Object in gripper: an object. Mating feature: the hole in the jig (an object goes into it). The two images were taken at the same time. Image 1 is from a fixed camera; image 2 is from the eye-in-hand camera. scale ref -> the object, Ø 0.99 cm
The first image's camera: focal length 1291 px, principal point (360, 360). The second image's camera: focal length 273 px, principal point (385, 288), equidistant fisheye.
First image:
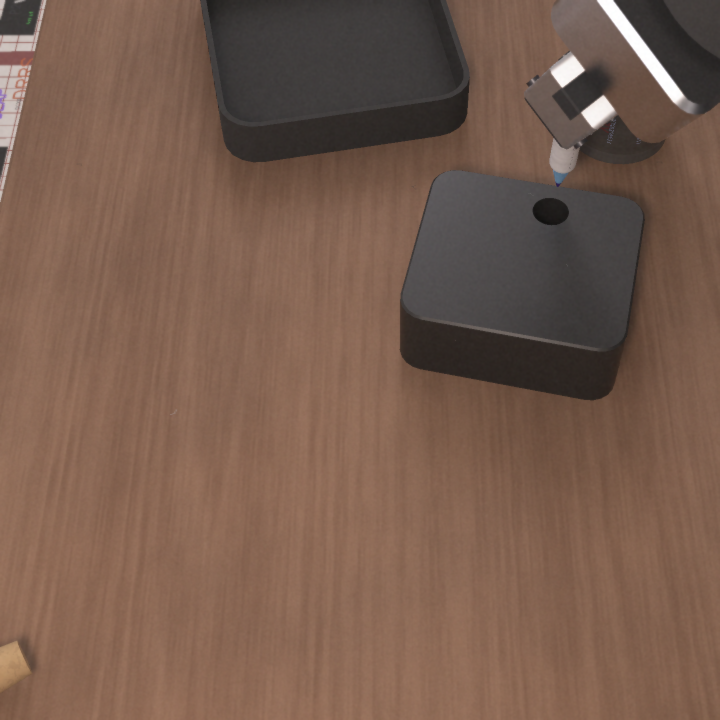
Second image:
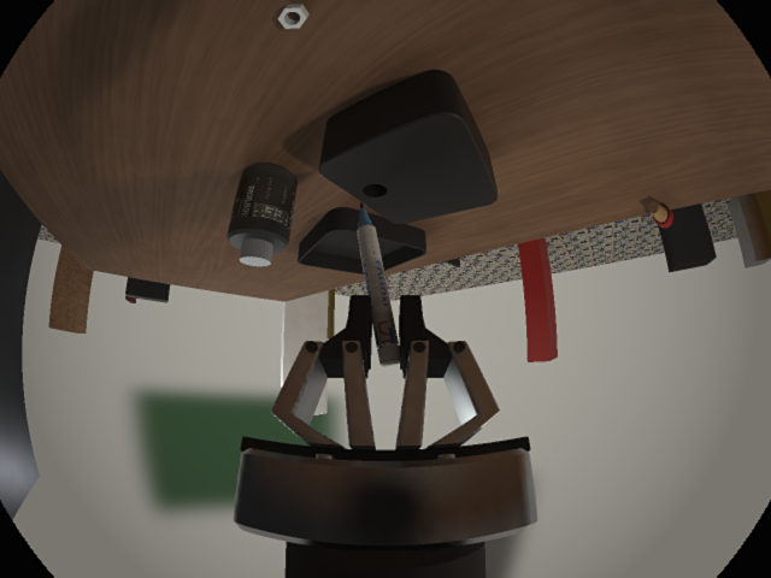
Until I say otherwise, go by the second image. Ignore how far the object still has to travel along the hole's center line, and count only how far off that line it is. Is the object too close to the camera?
No.
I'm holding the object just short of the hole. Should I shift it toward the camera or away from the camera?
I should shift it toward the camera.
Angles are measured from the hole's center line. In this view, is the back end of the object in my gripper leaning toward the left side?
No
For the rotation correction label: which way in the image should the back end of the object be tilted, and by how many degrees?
Left, 9.8°
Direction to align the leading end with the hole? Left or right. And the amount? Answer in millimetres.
7.3 mm right
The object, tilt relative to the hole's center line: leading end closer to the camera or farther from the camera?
Farther
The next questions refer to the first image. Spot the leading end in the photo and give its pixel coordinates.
(557, 185)
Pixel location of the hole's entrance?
(550, 211)
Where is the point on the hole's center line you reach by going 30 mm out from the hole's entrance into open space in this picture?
(559, 156)
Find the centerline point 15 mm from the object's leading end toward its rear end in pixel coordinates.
(561, 166)
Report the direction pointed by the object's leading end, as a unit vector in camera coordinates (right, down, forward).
[0.04, 0.35, 0.93]
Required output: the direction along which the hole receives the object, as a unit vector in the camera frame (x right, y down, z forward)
[0.02, 0.57, 0.82]
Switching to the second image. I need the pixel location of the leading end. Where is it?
(361, 202)
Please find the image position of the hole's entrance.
(374, 190)
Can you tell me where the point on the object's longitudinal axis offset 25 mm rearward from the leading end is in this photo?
(368, 240)
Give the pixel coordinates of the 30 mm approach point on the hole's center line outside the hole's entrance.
(374, 240)
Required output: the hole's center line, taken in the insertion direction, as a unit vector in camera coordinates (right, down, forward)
[0.00, -0.98, 0.21]
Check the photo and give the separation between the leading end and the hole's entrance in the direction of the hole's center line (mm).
5.4
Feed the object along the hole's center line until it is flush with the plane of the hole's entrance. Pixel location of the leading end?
(361, 194)
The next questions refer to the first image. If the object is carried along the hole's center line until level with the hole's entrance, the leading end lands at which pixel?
(556, 195)
